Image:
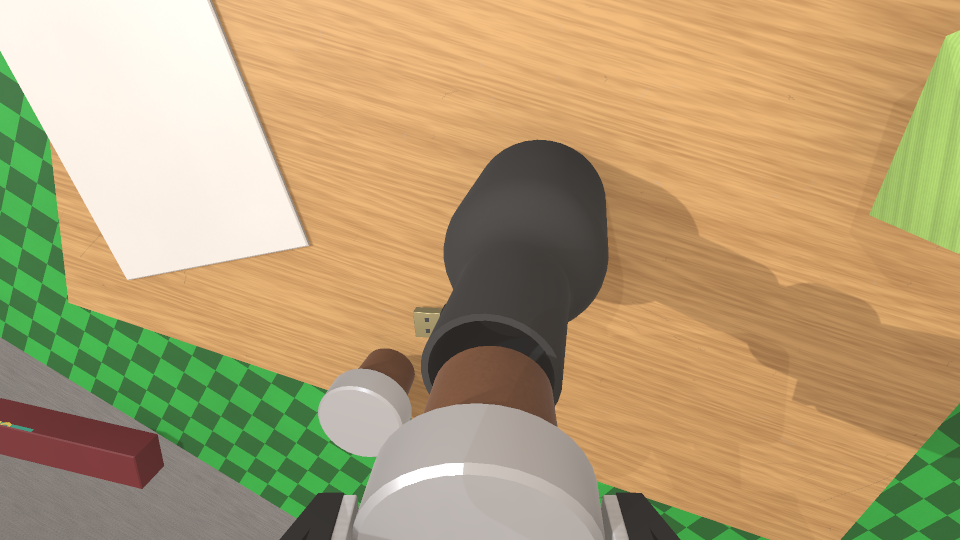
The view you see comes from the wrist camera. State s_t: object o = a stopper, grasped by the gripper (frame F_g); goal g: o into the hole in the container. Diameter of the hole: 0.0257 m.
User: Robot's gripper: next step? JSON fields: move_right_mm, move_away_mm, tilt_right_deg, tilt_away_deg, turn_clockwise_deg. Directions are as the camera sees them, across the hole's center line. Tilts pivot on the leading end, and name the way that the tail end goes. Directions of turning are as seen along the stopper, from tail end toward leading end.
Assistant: {"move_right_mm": -1.5, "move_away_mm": -2.3, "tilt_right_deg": -6, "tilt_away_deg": 1, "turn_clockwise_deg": 0}
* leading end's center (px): [492, 396]
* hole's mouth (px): [490, 376]
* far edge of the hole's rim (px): [477, 423]
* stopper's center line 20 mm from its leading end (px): [485, 474]
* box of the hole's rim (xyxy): [428, 320, 554, 426]
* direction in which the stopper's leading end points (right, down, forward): [0.08, -0.43, 0.90]
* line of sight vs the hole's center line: 37.6°
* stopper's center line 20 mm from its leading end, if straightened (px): [472, 472]
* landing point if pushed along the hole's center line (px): [494, 387]
